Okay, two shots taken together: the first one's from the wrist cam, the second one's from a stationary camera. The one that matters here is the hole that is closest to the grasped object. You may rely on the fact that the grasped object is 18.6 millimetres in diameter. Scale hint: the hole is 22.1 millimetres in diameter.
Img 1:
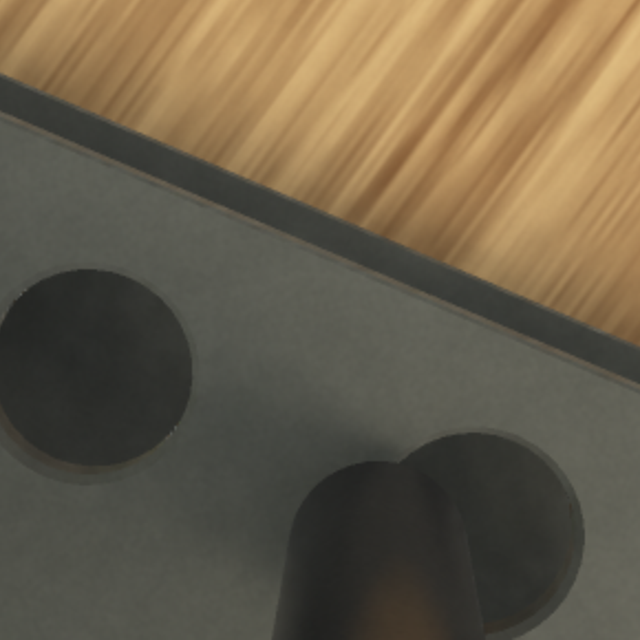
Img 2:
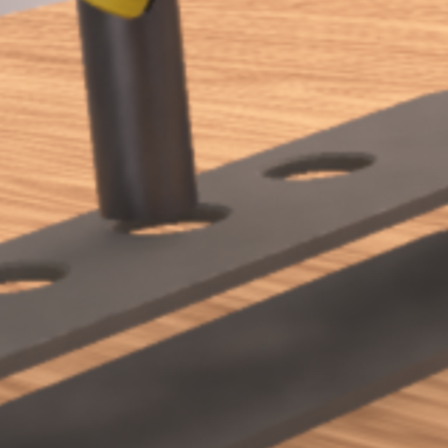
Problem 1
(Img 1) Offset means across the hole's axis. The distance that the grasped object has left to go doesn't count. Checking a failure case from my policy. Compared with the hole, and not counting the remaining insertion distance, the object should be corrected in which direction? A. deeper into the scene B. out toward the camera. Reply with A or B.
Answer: A
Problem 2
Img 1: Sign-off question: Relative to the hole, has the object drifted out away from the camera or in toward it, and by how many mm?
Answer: In toward the camera, 1.3 mm
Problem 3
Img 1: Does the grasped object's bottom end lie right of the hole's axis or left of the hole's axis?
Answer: Left
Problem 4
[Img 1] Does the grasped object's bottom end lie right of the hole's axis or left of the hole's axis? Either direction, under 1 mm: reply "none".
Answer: Left
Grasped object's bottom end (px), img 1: (378, 549)
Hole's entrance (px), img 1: (472, 537)
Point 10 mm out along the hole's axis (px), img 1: (479, 571)
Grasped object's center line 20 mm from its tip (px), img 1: (378, 627)
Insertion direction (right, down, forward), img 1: [-0.01, -0.05, 1.00]
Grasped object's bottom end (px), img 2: (148, 208)
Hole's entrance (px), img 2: (168, 218)
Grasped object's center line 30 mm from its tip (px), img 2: (132, 48)
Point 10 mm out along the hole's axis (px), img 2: (163, 166)
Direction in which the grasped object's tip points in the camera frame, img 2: [0.15, 0.94, 0.30]
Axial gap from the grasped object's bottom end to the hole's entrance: 4.4 mm
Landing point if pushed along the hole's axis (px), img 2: (151, 231)
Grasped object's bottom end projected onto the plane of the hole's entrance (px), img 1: (377, 534)
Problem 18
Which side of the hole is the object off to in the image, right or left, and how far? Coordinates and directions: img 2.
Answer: Left, 3.6 mm
